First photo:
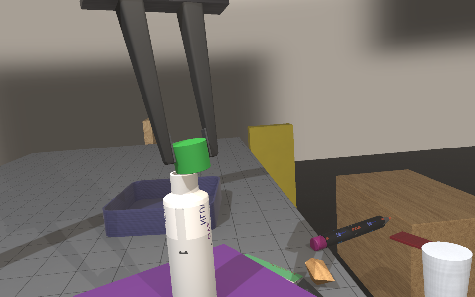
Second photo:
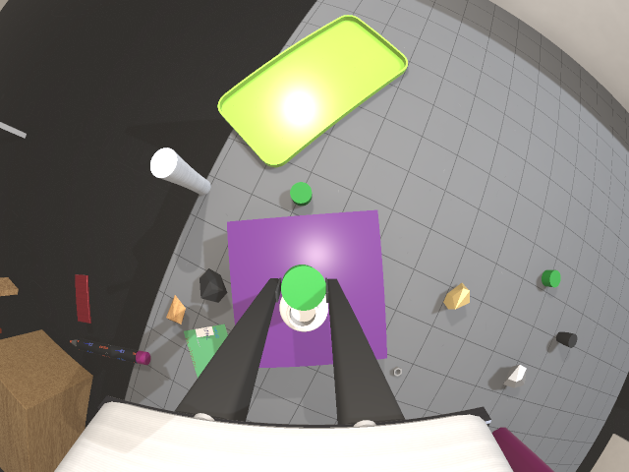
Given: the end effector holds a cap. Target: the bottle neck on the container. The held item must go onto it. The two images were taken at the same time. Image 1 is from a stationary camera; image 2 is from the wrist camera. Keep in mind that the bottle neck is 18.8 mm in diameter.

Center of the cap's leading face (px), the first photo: (193, 169)
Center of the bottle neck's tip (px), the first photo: (183, 172)
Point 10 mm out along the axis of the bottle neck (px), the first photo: (182, 157)
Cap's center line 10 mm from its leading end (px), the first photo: (190, 154)
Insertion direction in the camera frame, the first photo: [0.07, 0.98, 0.17]
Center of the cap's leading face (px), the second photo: (302, 284)
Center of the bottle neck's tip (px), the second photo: (302, 313)
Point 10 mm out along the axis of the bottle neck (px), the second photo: (301, 317)
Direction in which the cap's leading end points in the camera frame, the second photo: [-0.09, 0.05, 0.99]
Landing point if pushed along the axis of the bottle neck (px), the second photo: (302, 283)
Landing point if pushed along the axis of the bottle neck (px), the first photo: (194, 176)
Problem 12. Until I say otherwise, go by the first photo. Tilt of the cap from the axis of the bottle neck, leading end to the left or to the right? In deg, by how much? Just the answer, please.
Right, 5 deg
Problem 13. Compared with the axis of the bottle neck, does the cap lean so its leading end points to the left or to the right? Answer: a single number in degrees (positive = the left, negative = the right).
-5
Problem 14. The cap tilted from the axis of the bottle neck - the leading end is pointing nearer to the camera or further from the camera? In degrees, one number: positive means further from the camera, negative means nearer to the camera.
1
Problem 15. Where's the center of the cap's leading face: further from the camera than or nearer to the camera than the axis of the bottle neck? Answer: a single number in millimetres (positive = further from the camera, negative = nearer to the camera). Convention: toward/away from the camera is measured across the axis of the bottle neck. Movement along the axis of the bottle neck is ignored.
-16
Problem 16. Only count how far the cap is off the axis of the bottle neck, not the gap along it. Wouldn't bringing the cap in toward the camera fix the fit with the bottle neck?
No
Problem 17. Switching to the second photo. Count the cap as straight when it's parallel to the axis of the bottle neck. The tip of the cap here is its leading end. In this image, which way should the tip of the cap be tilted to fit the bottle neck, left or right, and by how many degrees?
Right, 6 degrees
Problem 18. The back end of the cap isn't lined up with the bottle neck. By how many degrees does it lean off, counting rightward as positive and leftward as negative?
+6°
